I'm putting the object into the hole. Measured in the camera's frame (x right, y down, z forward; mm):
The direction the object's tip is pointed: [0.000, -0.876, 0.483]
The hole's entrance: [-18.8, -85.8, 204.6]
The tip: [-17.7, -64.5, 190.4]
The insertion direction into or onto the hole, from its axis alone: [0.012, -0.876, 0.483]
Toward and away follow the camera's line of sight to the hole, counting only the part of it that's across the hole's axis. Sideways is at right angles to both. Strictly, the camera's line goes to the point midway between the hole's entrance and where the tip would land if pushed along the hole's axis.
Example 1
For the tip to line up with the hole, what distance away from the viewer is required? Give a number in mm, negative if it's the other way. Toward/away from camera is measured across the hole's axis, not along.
2.3

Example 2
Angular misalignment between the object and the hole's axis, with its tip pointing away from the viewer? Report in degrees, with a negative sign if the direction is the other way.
0

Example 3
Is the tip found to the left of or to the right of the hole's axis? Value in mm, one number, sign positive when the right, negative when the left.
1.1

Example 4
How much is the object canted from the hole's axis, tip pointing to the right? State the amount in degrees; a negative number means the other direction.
-1
